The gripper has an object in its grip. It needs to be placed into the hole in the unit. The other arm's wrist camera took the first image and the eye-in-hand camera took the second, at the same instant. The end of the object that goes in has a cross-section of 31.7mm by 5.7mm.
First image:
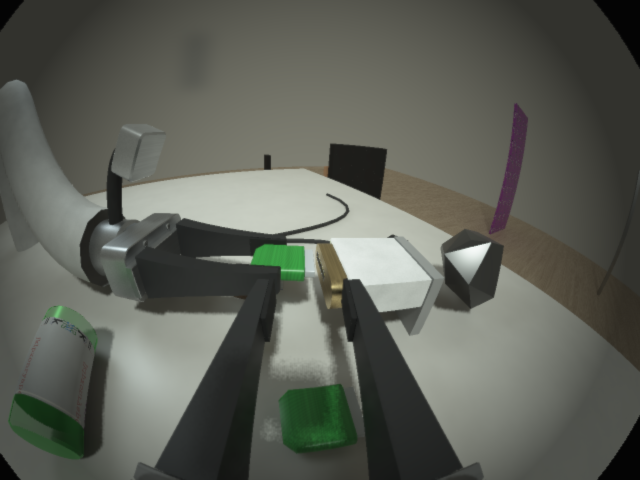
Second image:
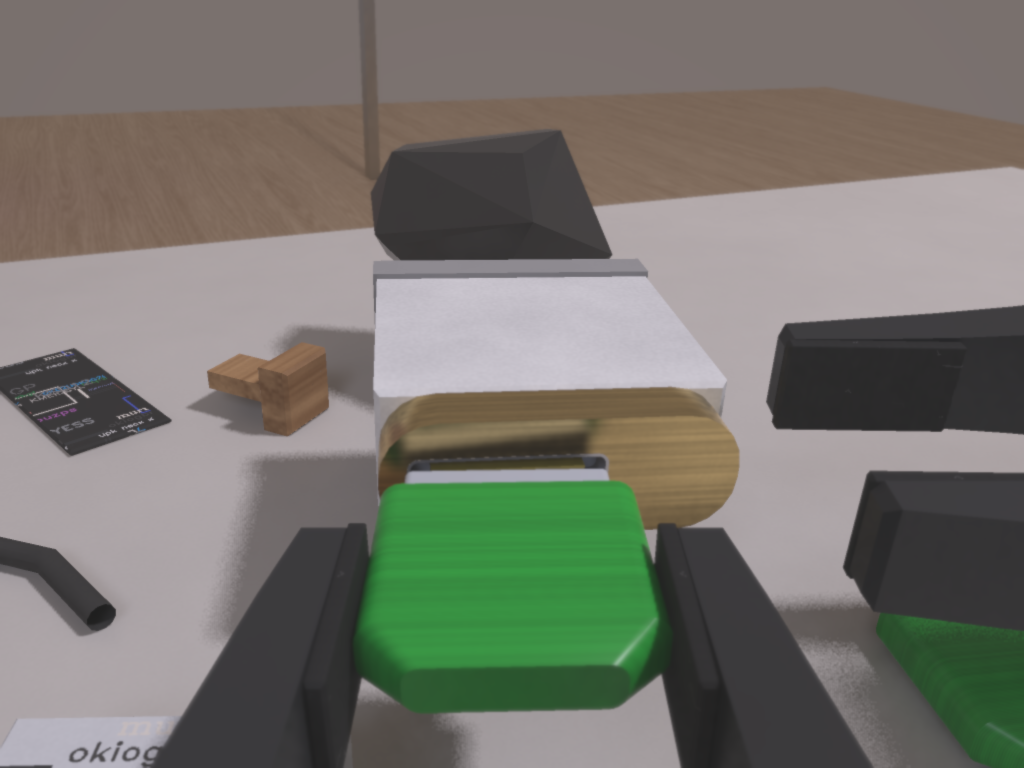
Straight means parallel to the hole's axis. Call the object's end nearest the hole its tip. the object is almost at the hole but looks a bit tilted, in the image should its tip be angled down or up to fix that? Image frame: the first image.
its tip should be angled up.
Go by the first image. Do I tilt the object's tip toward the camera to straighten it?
No.
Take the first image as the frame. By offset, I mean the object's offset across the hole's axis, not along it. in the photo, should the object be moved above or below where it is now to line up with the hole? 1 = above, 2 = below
2
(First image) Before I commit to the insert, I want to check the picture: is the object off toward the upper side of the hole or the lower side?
It's off toward the upper side in the picture.
